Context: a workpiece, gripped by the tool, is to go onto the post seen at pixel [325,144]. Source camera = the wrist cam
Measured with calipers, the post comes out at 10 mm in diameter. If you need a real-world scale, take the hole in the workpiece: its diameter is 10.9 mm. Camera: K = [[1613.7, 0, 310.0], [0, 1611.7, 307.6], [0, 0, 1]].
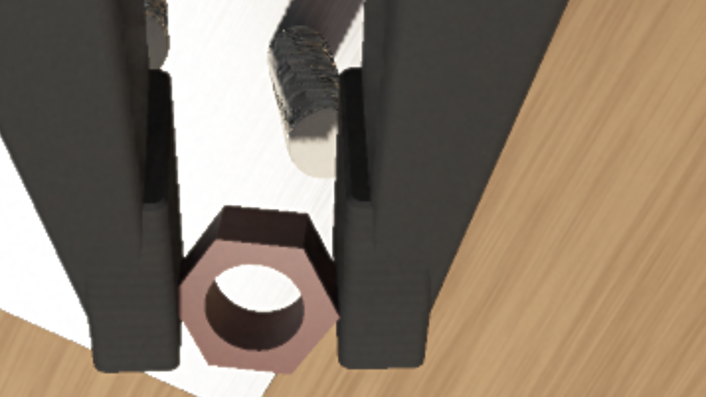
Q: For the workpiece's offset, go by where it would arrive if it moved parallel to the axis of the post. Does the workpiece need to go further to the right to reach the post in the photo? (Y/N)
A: Y
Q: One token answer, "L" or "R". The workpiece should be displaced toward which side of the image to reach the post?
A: R
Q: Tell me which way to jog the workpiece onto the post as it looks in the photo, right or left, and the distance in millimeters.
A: Right, 11 millimeters
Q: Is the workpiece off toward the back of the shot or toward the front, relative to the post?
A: Toward the back
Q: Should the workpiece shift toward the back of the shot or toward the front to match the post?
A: Toward the front
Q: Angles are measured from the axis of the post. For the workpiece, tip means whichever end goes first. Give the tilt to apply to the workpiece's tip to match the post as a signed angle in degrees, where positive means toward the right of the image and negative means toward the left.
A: -10°
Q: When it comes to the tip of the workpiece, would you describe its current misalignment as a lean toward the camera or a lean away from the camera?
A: Toward
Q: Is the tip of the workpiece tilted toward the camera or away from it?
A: toward
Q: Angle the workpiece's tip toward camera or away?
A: away
